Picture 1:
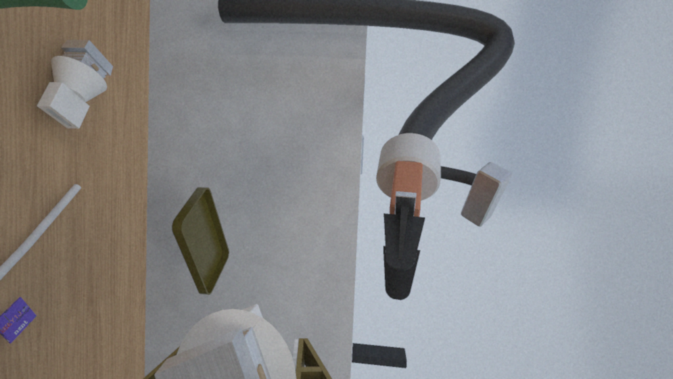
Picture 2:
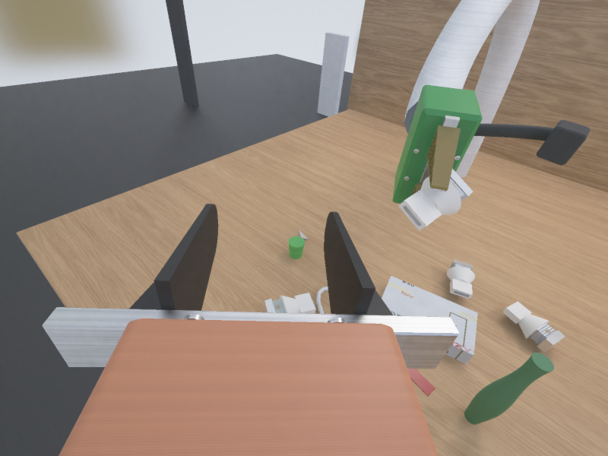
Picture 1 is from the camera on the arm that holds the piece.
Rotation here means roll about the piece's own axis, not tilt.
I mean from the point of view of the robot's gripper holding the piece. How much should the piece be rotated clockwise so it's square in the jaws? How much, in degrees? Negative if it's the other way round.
21.8
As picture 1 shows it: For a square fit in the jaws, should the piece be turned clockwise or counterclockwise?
clockwise
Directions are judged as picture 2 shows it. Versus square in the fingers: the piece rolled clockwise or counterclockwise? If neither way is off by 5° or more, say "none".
clockwise
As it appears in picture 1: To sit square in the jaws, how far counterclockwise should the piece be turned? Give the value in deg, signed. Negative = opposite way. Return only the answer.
-21.8
